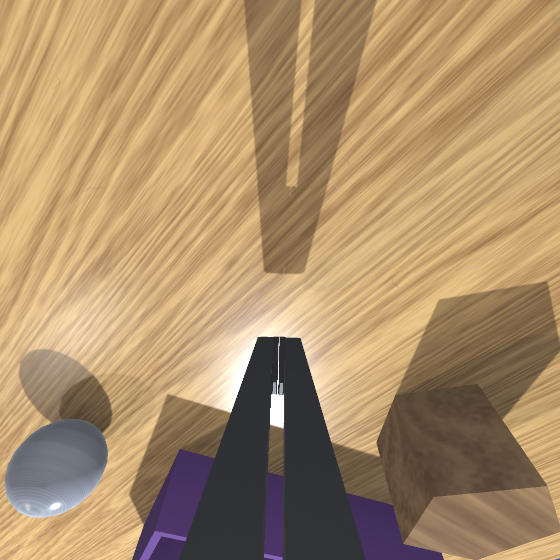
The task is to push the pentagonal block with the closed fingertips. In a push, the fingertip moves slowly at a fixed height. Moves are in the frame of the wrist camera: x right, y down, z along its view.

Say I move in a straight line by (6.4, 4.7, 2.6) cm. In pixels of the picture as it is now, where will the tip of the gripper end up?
(422, 437)

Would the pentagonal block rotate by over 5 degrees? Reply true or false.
false

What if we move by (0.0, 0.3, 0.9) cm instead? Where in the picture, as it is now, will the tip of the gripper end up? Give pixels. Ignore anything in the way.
(279, 346)

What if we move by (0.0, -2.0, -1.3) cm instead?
(278, 288)

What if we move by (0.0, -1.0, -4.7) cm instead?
(278, 342)

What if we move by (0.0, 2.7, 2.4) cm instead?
(279, 393)
